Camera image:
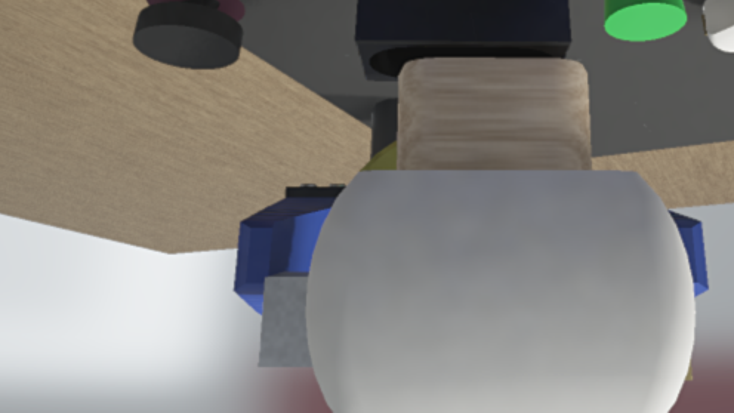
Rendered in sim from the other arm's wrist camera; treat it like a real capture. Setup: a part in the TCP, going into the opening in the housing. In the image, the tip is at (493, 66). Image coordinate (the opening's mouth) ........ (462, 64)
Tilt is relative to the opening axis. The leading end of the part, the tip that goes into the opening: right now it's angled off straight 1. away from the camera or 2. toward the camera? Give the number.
2
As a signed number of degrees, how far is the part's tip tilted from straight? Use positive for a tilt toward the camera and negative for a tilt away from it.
+9.7°
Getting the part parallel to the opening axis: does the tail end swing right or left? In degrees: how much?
right, 0.3°
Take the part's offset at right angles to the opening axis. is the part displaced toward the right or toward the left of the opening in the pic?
toward the right
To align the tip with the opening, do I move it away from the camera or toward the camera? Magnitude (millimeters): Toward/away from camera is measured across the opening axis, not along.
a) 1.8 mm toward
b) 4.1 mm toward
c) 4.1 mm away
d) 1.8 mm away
c
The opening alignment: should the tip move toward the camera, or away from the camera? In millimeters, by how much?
away, 4.1 mm
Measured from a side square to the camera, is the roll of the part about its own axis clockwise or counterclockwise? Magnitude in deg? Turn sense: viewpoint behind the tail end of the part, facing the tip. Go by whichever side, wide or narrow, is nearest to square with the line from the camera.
clockwise, 3.5°
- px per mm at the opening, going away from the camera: 2.3
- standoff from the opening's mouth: 2.1 mm
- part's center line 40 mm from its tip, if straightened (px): (499, 352)
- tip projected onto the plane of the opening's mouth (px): (492, 54)
